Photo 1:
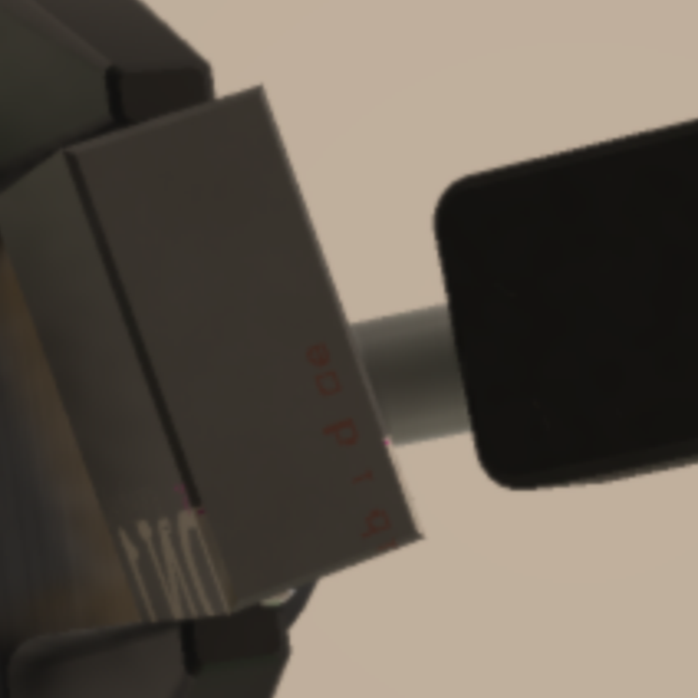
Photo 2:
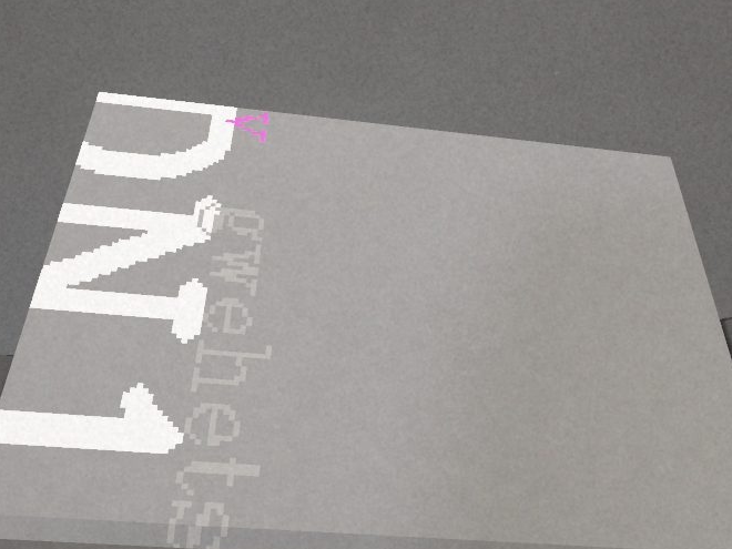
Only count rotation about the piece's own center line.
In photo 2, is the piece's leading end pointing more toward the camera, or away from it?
Away
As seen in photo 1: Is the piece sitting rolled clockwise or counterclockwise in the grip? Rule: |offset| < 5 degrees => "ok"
Counterclockwise
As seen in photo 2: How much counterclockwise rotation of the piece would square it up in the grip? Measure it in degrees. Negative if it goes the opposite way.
13
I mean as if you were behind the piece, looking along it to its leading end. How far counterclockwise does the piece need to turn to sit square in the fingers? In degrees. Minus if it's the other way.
13
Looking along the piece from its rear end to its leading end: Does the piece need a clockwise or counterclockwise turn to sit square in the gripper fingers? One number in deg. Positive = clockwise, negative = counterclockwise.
-13
